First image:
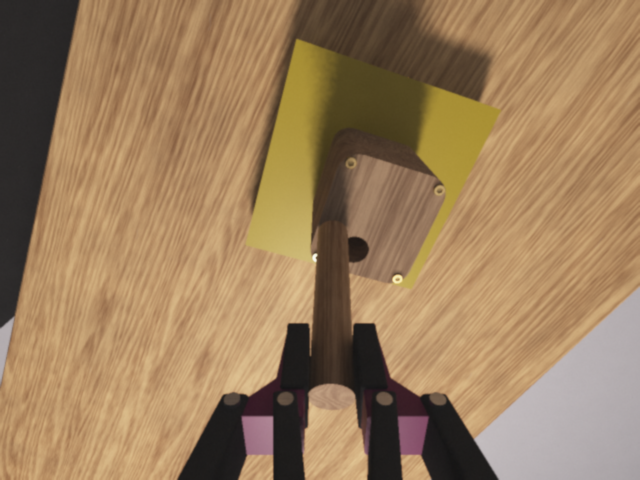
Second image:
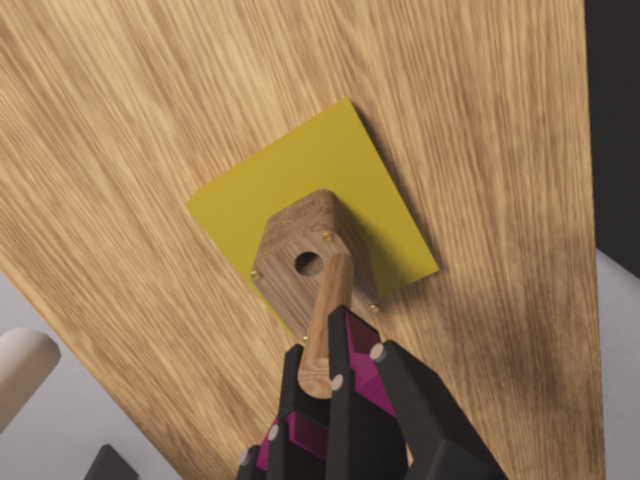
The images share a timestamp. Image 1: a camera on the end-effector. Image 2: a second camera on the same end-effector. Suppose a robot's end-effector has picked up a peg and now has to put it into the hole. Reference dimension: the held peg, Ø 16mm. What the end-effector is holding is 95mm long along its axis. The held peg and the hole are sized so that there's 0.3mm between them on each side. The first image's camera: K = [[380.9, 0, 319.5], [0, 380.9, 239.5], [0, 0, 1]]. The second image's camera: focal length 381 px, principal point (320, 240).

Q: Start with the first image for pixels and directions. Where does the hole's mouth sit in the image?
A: (353, 249)
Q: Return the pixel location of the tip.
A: (332, 232)
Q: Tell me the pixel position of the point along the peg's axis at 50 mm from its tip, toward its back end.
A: (332, 301)
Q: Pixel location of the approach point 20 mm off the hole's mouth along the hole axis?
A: (357, 268)
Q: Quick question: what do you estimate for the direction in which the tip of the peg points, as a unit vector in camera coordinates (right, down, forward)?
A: [0.03, -0.60, 0.80]
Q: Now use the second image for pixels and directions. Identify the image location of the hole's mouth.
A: (308, 264)
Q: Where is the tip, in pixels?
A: (339, 266)
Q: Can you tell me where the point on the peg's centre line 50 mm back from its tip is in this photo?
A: (332, 310)
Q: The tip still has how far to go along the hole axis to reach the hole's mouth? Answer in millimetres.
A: 3.5 mm
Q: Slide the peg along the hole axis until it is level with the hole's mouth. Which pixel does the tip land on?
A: (339, 263)
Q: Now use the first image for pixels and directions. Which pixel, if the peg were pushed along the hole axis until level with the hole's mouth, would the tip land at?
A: (332, 229)
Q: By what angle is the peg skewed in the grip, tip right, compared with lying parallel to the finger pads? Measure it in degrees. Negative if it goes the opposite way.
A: 1.8
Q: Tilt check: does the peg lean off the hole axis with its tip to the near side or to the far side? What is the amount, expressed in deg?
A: Near side, 9.7°
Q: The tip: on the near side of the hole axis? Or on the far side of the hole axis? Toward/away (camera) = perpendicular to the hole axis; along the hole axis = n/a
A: Near side
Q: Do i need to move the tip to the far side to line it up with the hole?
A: Yes
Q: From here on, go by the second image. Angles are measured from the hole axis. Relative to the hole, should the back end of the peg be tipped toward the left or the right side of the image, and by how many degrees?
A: Toward the right side, 6.1 degrees
